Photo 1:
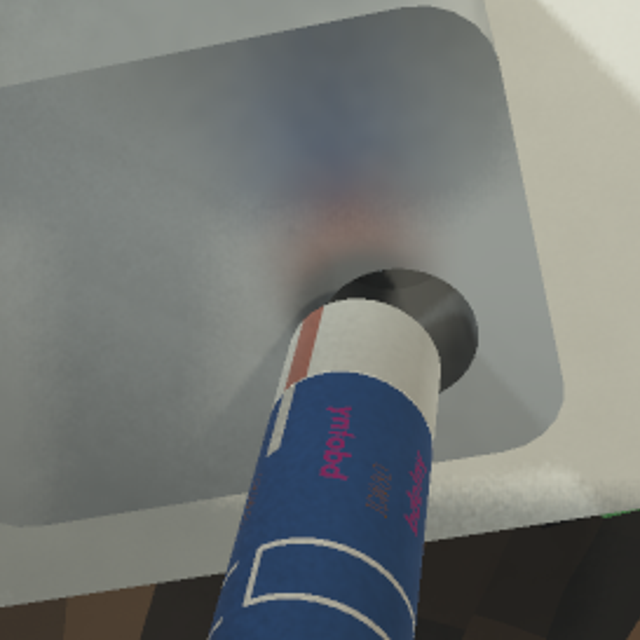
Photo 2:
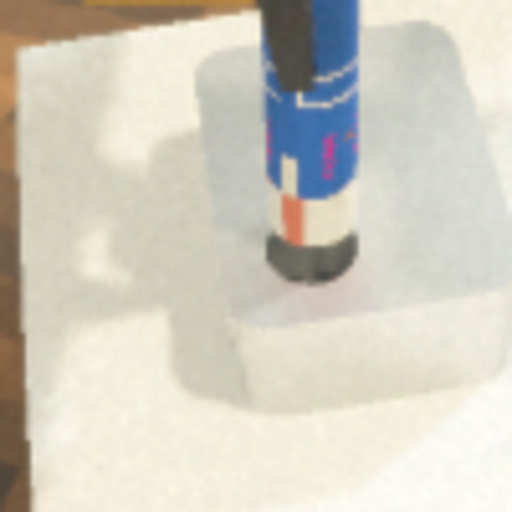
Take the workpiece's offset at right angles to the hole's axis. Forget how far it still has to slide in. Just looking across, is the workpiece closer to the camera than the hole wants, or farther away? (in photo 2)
farther away

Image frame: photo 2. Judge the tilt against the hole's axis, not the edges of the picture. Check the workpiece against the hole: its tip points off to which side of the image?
Left

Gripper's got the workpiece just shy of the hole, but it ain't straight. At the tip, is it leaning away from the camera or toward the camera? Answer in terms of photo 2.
Toward

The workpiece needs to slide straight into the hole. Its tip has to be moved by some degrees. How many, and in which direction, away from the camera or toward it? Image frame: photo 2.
7 degrees, away from the camera.

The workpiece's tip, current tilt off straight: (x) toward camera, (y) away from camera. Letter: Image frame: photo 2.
x
